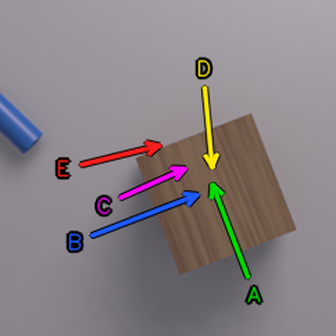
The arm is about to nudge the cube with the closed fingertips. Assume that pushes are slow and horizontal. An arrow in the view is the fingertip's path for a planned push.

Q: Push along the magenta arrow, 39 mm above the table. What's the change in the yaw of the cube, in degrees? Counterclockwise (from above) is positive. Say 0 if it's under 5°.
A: -28
